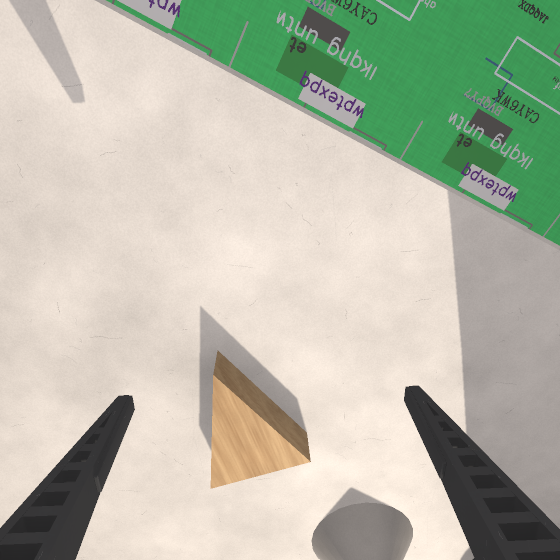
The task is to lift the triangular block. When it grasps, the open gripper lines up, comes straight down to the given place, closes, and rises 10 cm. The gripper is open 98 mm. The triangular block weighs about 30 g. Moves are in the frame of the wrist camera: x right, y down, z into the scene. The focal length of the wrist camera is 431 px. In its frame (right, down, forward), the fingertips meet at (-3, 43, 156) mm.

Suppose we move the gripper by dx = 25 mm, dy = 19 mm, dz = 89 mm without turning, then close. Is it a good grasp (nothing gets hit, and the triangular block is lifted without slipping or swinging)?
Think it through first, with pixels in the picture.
Open fingertips: (231, 390) and (403, 385)
Their height above the table: 4 mm
Way in: a finger hits the triangular block at (227, 408).
Answer: No.

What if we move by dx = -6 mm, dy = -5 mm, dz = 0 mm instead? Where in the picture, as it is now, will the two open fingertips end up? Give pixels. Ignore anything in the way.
(118, 388) and (388, 379)

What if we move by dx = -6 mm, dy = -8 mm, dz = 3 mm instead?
(120, 378) and (386, 370)

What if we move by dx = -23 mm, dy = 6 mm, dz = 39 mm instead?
(111, 390) and (328, 382)

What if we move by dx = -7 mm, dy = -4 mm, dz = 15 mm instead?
(130, 380) and (377, 373)

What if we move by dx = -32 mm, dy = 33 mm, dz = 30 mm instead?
(83, 460) and (311, 451)

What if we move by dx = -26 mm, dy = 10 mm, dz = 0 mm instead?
(62, 431) and (334, 421)

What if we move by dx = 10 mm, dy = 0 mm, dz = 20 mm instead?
(176, 387) and (414, 380)
